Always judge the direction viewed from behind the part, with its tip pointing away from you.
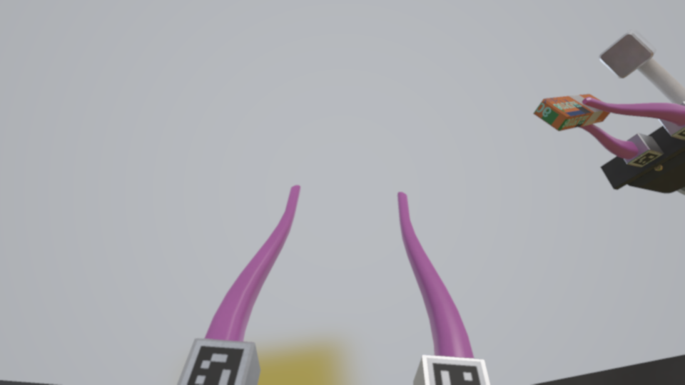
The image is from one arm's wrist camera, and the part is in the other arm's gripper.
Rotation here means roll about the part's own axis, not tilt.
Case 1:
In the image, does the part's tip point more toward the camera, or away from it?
Toward
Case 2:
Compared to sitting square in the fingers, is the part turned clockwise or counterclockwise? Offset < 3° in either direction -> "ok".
Clockwise
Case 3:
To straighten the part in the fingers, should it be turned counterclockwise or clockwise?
Counterclockwise
